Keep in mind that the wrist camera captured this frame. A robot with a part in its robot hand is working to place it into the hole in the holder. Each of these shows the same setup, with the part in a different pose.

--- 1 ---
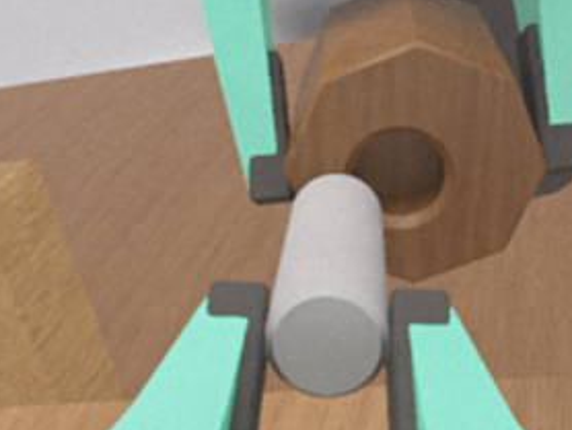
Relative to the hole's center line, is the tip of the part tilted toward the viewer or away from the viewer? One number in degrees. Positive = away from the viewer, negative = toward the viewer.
7
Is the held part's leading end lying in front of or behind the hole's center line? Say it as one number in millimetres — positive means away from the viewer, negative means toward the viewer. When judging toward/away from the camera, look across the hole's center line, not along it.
6.4
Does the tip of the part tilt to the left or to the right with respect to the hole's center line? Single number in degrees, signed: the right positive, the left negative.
0
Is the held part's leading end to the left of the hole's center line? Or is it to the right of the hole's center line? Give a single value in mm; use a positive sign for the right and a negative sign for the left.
-11.8
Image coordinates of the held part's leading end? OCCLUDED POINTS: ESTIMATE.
[336, 215]
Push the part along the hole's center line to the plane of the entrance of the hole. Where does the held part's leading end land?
[337, 211]

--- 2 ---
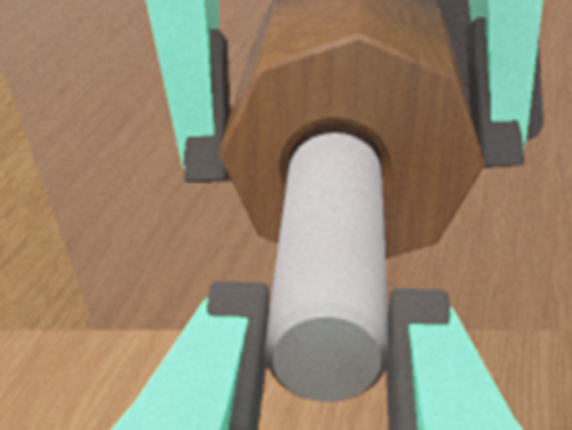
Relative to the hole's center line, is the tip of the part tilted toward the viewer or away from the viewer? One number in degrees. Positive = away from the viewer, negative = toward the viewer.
0
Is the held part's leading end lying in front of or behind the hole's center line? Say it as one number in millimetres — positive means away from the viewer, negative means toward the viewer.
0.0
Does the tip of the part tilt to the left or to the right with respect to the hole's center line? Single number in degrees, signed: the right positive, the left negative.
0
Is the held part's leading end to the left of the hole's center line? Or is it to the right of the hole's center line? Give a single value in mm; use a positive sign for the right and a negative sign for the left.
0.0
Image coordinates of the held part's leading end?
[335, 172]
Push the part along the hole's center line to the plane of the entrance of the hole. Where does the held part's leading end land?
[335, 168]

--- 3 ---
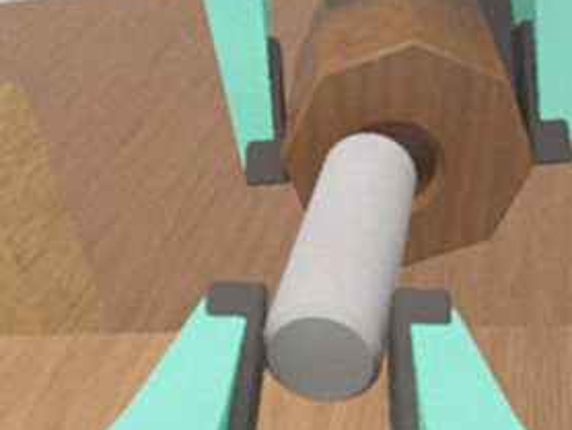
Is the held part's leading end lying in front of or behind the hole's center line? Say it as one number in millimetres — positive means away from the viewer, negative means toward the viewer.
-3.5
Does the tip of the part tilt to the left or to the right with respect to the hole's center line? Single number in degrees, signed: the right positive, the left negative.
8
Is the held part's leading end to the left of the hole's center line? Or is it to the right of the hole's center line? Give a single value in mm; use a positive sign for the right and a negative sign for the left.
-4.1
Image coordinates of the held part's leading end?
[370, 172]
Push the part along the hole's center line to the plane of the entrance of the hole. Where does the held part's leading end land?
[369, 154]

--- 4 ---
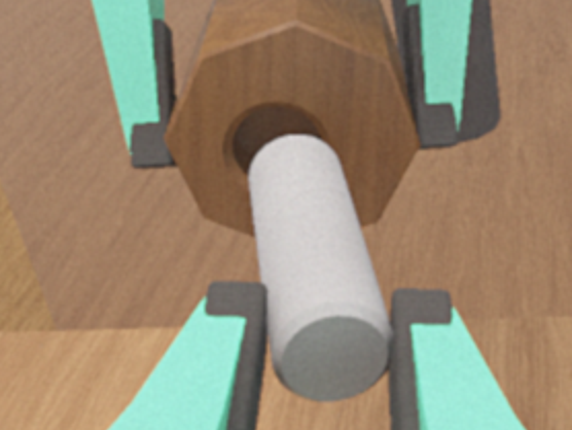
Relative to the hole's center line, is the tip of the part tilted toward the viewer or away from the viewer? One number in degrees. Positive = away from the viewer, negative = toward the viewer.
1
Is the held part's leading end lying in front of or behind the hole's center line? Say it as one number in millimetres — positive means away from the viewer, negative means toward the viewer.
-0.5
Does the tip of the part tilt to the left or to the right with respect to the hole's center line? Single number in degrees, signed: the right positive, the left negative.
-7
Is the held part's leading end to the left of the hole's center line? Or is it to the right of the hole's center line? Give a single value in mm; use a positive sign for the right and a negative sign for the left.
3.6
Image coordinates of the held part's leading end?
[294, 173]
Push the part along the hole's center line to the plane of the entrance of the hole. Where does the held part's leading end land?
[295, 150]

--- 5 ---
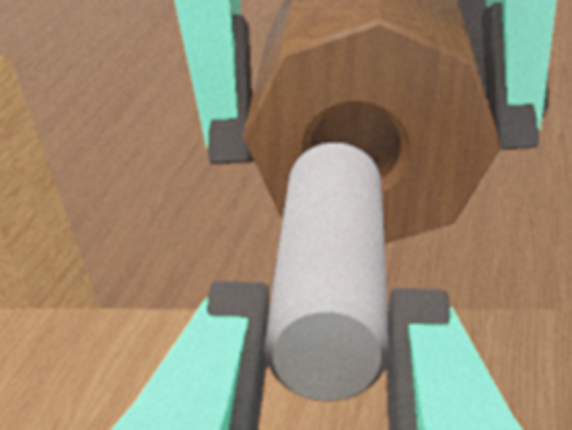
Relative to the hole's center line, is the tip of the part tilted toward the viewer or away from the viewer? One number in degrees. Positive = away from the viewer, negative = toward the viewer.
4
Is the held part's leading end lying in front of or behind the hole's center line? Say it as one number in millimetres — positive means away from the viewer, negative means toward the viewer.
3.0
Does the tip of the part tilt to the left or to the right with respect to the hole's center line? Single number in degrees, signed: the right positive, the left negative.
0
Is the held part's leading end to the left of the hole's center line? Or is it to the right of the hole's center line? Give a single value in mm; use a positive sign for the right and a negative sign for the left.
-3.7
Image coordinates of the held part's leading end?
[335, 182]
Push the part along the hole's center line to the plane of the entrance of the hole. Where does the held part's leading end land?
[336, 163]

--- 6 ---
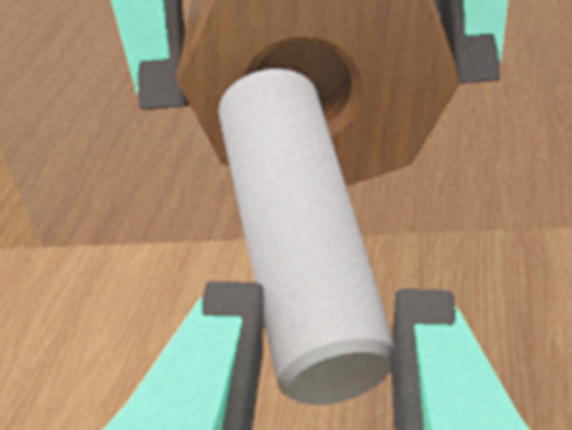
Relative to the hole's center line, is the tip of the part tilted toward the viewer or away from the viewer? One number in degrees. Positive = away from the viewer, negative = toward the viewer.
-16
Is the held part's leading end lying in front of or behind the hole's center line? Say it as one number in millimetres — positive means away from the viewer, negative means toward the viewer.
0.5
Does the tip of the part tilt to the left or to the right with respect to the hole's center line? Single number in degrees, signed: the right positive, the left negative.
-11
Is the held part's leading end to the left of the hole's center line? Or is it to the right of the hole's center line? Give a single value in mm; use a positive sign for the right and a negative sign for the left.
-6.1
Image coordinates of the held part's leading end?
[267, 100]
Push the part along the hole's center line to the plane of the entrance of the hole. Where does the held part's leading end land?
[267, 93]
